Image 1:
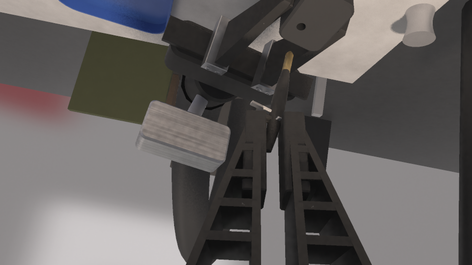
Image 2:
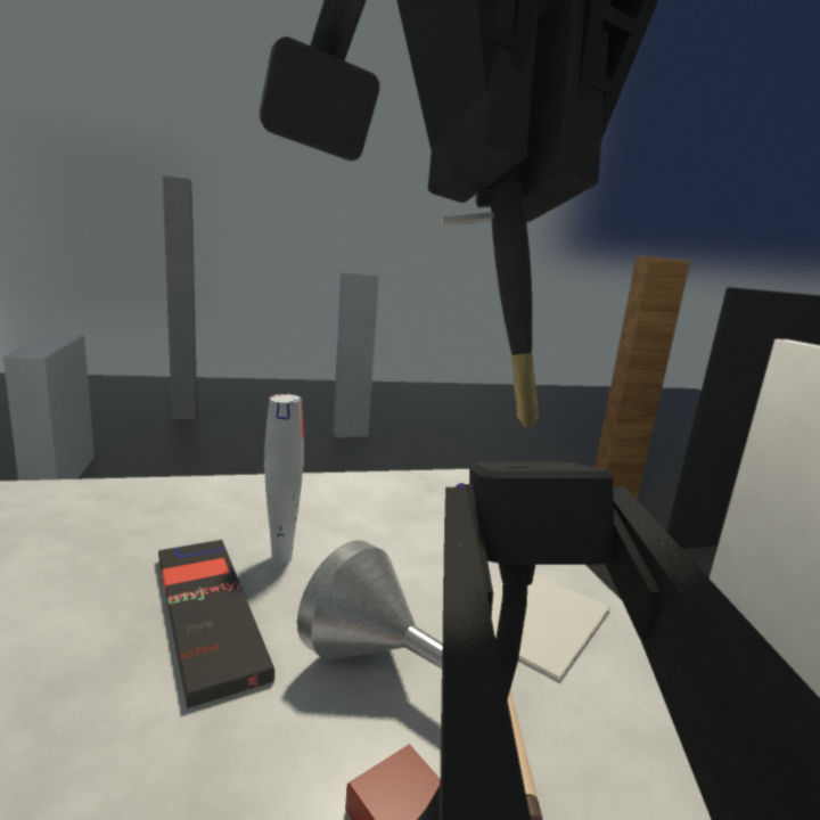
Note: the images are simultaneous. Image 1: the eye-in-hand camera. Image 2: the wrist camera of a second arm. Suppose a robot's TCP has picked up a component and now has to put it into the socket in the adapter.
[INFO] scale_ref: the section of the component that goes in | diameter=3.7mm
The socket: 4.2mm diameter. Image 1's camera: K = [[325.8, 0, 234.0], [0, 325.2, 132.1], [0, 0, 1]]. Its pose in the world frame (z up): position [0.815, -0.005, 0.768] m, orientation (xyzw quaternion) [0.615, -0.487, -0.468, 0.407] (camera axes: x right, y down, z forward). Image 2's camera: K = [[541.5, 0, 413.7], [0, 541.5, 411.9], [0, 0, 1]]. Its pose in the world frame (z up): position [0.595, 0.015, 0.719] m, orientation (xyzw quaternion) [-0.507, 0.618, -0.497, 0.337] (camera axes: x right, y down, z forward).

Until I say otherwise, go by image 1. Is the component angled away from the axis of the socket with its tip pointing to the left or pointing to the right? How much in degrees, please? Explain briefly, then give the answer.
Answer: Tip at (290, 52)
50 mm back along its center line: (270, 139)
If it were straight, that would be at (283, 142)
The difference has a component of 13.2 px to the left
At about 2.59 px/mm, that's 13.2 / 2.59 = 5.1 mm
Its tail end leans asin(5.1 / 50) = 6° that way, so its tip points to the right
Answer: 6° right
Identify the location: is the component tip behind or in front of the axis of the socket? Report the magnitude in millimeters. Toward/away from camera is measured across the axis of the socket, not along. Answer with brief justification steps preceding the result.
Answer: Image 1: tip at (290, 52), socket at (301, 26)
Image 2: tip at (529, 426), socket at (516, 467)
Let g be the gap along the axis, d the offset away from image 1's camera, and s the offset to the right in image 1
s ≈ -4.3 mm
In image 1 it looks 11.4 mm out along the axis: 0.63 g + 0.78 d + 0.02 s = 11.4
In image 2 it looks 7.2 mm out along the axis: 1.0 g - 0.05 d + 0.04 s = 7.2
Solving: g = 7.8 mm, d = 8.4 mm
Answer: 8.4 mm behind
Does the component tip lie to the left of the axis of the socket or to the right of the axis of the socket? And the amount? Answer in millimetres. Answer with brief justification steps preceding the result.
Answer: Tip at (290, 52), socket at (301, 26)
Gap along the axis ≈ 7.8 mm
Pushed straight in, it lands at (290, 41)
Its miss has a component of 9.3 px to the left
Scale that way ≈ 2.15 px/mm
Offset = 9.3 / 2.15 = 4.3 mm
Answer: 4.3 mm left
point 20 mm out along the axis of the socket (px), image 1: (299, 57)
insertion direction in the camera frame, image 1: [0.14, -0.83, 0.53]
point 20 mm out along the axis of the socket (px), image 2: (515, 364)
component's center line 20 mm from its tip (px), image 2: (517, 314)
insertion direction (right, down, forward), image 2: [0.00, 1.00, -0.03]
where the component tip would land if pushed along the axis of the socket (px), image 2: (529, 471)
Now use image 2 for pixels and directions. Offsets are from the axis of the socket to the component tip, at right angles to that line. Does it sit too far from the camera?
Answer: No.
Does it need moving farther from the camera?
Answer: Yes.
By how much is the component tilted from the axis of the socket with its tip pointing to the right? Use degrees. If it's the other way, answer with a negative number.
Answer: 5
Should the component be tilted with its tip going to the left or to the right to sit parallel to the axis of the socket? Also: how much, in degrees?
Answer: 5° left
